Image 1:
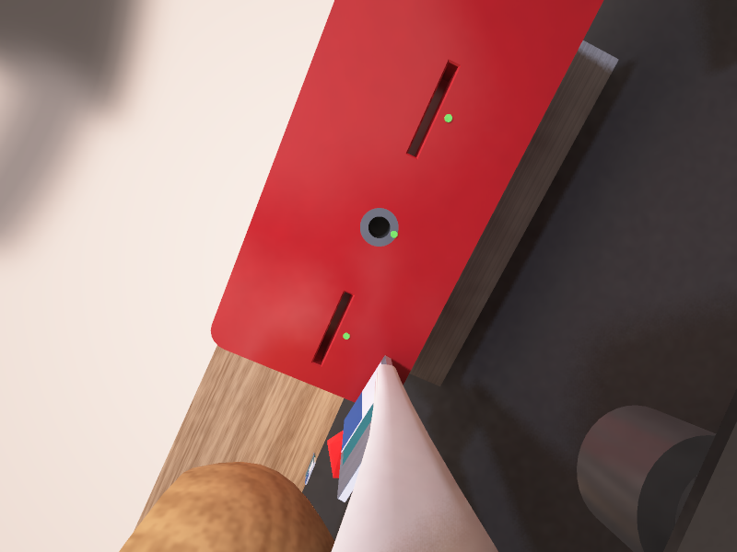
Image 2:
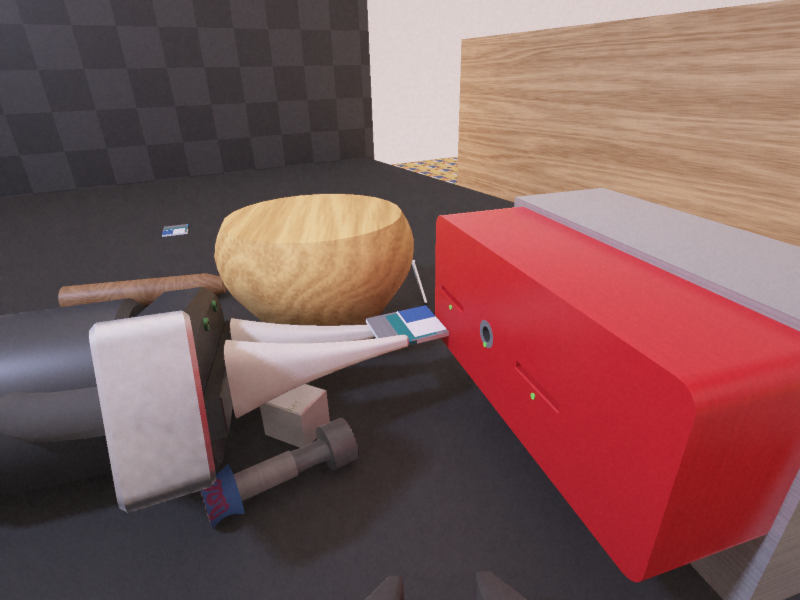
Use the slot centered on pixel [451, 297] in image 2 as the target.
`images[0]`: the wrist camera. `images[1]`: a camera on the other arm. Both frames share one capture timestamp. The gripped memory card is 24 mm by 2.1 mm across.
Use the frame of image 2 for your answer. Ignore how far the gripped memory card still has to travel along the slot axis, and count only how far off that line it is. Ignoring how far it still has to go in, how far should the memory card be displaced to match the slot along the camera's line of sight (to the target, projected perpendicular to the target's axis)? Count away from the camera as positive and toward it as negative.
-20 mm
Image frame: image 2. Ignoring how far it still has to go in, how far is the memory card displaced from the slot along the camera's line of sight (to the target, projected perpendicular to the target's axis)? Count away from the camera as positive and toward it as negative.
+20 mm
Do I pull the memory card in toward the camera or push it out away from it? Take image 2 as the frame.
Pull it in toward the camera, 20 mm.
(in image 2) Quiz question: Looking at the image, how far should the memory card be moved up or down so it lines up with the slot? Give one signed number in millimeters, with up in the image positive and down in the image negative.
+9 mm
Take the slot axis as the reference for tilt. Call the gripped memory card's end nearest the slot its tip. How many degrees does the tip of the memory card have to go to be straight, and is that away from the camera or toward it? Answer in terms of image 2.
6°, toward the camera
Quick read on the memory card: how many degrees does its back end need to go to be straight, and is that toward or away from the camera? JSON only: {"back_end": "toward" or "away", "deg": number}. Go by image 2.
{"back_end": "away", "deg": 6}
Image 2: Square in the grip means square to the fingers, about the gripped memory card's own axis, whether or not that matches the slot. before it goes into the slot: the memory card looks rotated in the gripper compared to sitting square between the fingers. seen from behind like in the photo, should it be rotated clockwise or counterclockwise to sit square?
counterclockwise
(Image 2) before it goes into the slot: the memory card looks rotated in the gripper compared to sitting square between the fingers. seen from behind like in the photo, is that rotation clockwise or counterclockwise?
clockwise
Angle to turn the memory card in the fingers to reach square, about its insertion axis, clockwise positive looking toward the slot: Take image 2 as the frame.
-21°
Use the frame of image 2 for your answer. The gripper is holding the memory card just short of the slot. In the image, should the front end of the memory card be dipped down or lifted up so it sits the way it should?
down
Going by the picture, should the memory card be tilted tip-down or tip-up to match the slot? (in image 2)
tip-down
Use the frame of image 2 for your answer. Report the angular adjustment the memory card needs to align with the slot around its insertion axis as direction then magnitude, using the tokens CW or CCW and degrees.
CCW 7
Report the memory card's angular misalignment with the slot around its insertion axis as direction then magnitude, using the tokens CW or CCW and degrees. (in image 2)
CW 7
